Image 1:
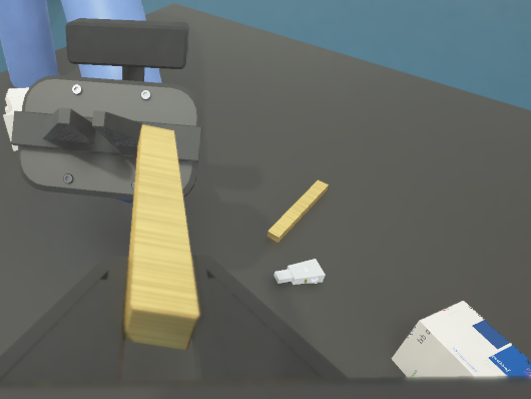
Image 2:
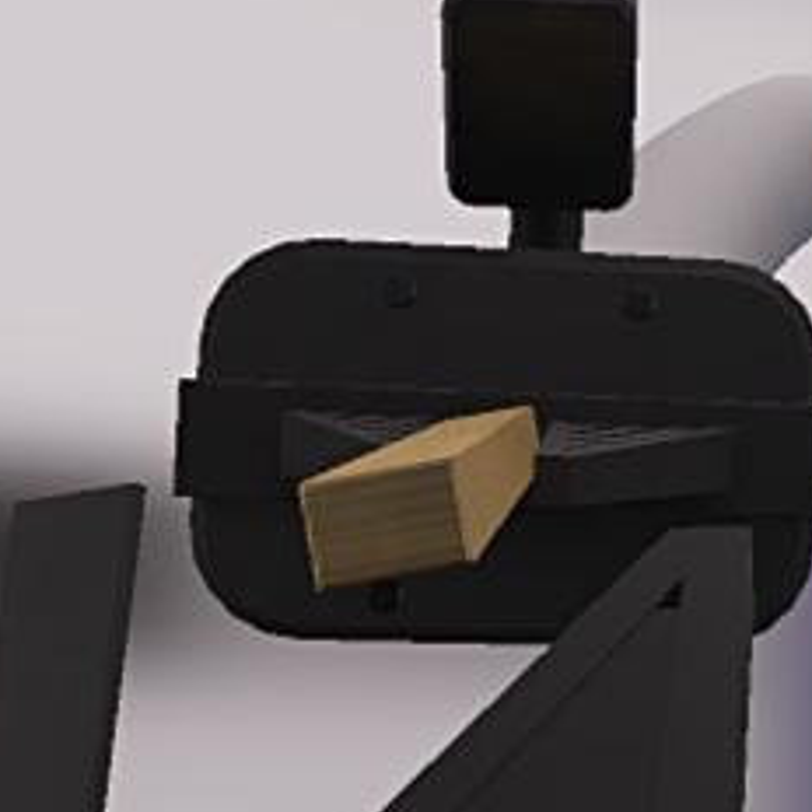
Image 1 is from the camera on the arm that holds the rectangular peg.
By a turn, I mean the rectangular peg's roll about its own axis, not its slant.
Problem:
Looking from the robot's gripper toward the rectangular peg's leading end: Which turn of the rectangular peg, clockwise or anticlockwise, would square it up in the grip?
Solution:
Anticlockwise
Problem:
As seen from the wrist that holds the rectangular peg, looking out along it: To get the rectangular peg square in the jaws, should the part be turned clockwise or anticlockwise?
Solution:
Anticlockwise
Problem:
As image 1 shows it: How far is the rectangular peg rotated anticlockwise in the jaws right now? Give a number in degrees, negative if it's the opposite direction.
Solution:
-13
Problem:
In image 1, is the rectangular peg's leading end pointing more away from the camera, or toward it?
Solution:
Away
